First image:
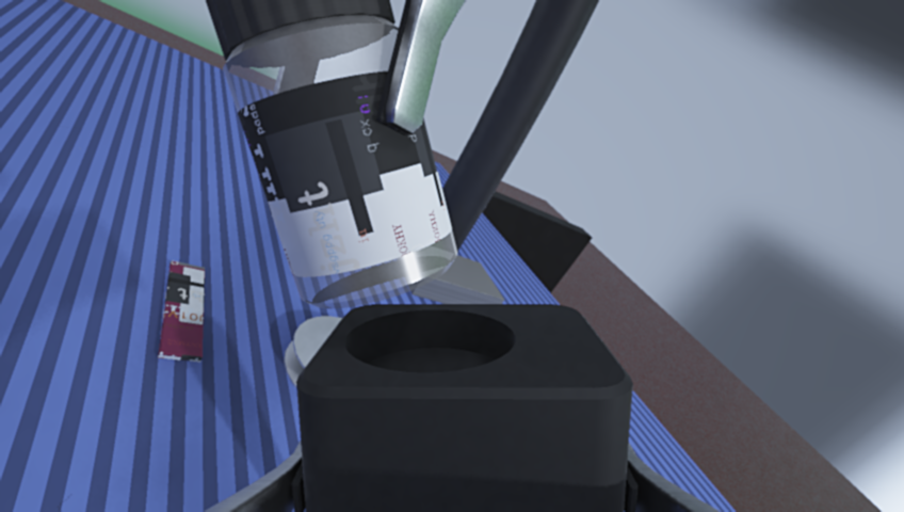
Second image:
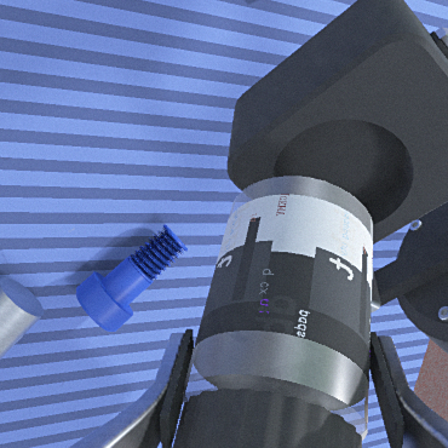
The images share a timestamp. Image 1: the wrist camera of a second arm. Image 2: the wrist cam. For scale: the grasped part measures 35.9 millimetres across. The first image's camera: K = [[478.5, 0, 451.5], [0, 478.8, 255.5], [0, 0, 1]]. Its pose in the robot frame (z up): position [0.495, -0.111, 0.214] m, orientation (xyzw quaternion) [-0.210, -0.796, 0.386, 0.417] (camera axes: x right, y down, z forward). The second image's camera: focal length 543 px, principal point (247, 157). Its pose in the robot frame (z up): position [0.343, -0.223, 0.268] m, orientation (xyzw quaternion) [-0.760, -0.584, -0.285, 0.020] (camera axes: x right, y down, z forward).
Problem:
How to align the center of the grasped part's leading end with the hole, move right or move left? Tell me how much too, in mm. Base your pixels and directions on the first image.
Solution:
10.4 mm right
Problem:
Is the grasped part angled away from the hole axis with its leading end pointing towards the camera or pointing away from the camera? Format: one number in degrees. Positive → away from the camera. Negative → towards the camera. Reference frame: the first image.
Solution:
+1
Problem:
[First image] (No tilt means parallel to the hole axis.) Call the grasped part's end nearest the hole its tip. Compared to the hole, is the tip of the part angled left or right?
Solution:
Right.
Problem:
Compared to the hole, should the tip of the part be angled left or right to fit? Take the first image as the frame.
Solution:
Left.
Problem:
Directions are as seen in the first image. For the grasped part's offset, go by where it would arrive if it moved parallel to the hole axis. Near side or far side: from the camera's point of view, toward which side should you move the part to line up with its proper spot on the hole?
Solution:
Near side
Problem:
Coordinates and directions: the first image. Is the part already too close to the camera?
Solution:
No
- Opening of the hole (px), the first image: (430, 335)
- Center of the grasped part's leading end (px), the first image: (382, 279)
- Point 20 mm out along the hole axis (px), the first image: (429, 246)
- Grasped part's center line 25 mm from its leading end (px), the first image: (350, 170)
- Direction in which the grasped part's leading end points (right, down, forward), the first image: [0.24, 0.94, 0.23]
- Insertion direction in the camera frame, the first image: [0.01, 0.98, 0.20]
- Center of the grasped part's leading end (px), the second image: (301, 219)
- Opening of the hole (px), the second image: (342, 179)
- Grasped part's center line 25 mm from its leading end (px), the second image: (288, 306)
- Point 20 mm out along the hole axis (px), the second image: (350, 229)
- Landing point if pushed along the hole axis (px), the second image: (299, 191)
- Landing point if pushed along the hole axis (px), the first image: (384, 328)
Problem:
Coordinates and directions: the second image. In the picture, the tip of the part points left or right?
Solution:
right
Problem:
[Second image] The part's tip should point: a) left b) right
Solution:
a
